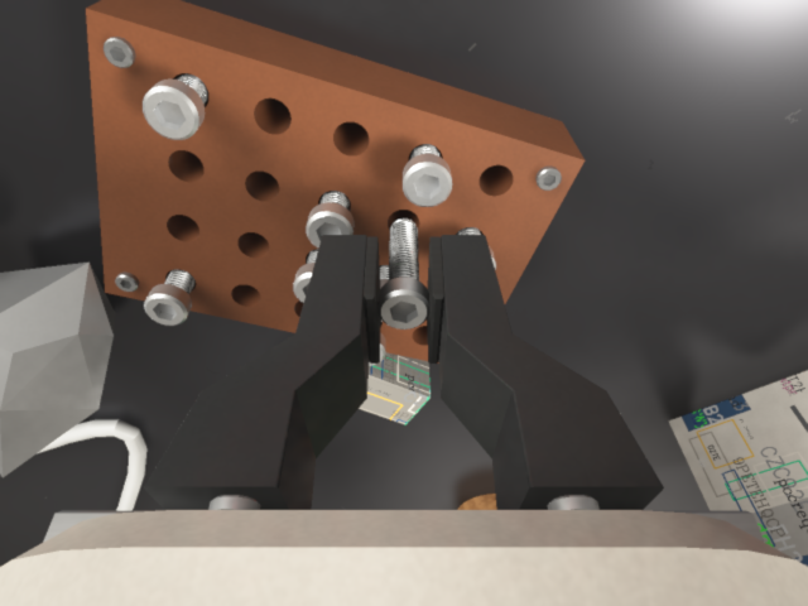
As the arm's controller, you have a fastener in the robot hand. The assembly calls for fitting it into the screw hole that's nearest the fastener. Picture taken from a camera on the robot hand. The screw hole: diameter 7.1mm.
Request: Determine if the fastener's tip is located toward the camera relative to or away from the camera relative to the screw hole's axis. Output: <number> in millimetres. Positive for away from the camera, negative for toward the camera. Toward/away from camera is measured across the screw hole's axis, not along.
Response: 0.0
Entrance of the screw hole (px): (403, 223)
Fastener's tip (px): (403, 230)
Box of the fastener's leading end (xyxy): [390, 218, 417, 241]
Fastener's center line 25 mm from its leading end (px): (403, 304)
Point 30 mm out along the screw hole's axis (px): (403, 313)
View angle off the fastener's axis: 32°
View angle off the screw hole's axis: 32°
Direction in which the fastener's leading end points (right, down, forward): [0.00, -0.64, 0.77]
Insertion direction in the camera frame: [0.00, -0.64, 0.77]
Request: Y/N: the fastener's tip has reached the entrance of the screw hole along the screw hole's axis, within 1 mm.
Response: No
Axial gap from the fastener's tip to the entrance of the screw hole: 2.6 mm
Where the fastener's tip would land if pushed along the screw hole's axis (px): (403, 223)
